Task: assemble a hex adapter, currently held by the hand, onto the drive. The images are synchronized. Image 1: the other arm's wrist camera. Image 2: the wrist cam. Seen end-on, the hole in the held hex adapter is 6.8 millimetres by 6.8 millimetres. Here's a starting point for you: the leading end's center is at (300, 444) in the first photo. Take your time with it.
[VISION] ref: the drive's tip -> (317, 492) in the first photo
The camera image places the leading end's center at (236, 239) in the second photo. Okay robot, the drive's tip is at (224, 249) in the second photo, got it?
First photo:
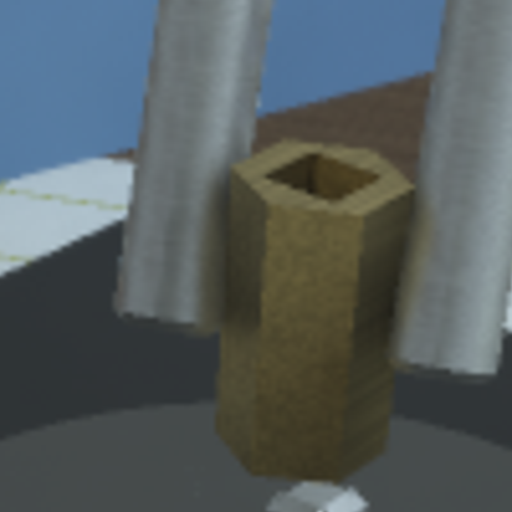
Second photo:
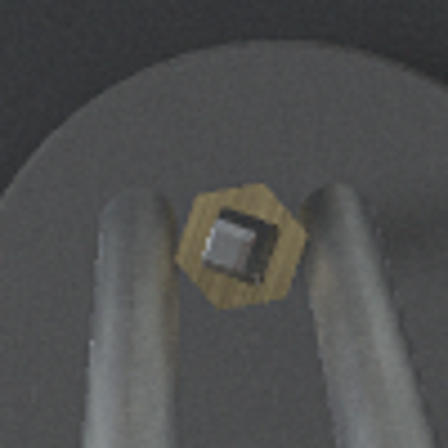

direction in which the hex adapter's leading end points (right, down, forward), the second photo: [0.05, 0.01, 1.00]
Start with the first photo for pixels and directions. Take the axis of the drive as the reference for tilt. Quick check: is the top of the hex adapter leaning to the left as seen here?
No.
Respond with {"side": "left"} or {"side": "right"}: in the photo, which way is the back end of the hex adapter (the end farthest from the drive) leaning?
{"side": "right"}
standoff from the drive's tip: 5.0 mm
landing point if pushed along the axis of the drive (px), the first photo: (298, 497)
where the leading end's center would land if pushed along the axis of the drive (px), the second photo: (234, 238)
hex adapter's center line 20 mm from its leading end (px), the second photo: (240, 245)
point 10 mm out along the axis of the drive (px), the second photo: (228, 252)
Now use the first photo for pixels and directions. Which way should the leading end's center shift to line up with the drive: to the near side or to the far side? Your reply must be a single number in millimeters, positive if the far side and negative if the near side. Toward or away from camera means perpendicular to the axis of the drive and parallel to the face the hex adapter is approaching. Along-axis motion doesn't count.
0.9
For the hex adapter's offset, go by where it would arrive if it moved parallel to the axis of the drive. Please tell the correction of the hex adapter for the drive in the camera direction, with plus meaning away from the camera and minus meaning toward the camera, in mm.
+0.9 mm
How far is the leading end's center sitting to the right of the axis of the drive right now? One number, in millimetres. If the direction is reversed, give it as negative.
-1.5
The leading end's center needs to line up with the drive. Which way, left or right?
right
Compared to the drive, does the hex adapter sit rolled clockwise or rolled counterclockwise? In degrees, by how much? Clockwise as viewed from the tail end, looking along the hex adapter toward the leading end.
counterclockwise, 2 degrees
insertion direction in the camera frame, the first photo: [-0.05, 0.83, 0.55]
